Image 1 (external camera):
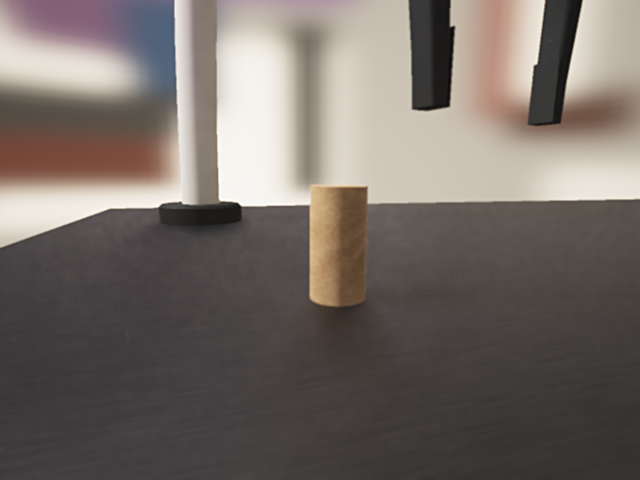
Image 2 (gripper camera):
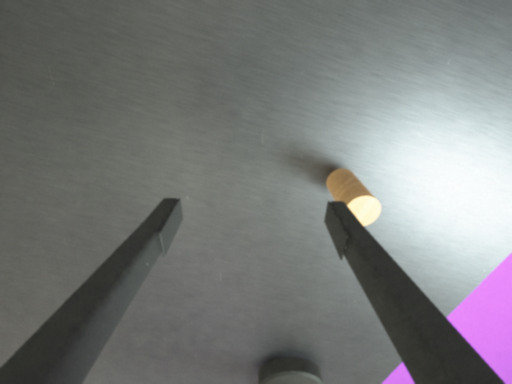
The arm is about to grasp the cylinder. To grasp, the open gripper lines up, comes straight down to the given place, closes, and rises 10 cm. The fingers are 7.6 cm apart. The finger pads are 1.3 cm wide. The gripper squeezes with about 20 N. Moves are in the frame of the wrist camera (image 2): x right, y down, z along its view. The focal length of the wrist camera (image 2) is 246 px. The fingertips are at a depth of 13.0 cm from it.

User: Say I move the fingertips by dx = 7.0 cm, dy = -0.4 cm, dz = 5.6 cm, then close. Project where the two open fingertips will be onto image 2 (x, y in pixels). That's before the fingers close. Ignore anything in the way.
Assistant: (297, 197) and (398, 199)

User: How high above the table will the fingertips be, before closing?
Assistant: 2.8 cm

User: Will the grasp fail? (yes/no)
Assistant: no
